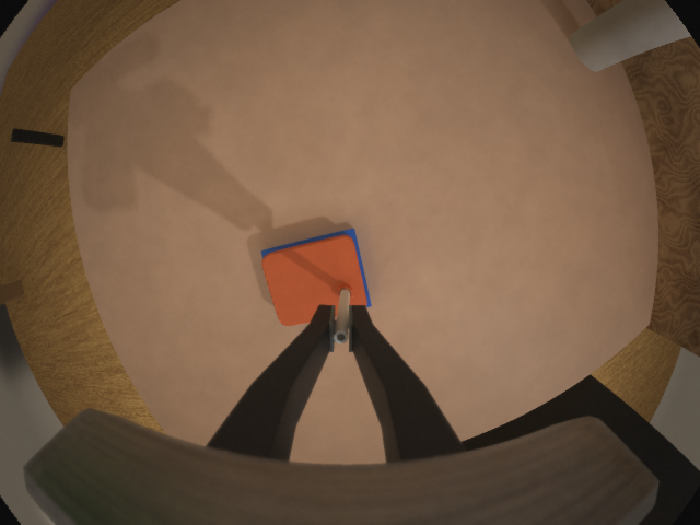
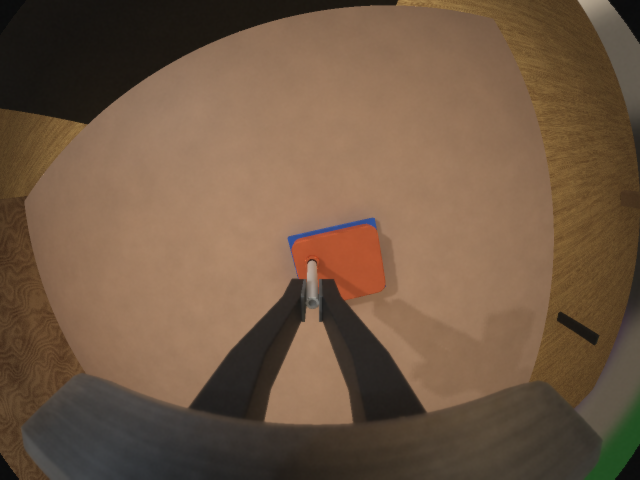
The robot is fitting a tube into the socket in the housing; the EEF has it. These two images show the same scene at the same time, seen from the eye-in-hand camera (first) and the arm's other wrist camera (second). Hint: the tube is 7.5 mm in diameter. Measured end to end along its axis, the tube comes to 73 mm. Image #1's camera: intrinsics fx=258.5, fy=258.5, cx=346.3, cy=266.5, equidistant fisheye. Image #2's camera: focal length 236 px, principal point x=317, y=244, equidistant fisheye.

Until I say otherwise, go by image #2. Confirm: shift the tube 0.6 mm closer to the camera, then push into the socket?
Yes. It's already straight, so go ahead.
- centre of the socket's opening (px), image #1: x=345, y=294
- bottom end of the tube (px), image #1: x=345, y=293
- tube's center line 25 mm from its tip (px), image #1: x=344, y=304
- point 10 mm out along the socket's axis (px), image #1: x=345, y=298
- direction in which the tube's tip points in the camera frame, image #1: [0.02, -0.20, 0.98]
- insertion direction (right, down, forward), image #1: [0.00, -0.20, 0.98]
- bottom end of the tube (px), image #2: x=312, y=264
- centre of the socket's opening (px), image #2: x=312, y=263
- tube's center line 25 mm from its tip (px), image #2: x=312, y=274

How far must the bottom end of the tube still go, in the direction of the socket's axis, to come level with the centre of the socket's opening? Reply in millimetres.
Hard to tell at this size: about 0 to 14 mm. A closer look would help.
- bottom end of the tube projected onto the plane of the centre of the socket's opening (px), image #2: x=312, y=264
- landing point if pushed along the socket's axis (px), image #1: x=345, y=293

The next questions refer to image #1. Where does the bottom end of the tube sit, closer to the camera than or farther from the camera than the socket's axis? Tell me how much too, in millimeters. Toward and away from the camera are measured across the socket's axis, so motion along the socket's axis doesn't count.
0.6 mm closer
